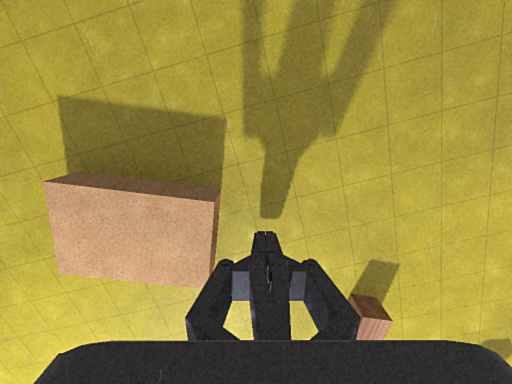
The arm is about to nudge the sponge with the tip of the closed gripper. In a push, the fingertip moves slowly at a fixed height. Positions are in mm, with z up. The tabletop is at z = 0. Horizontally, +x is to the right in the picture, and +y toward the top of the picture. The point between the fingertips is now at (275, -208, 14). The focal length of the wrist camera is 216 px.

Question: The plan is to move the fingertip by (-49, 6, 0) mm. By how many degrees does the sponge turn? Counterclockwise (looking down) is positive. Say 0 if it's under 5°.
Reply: 0

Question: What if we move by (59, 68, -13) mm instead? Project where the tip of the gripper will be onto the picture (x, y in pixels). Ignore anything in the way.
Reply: (361, 136)
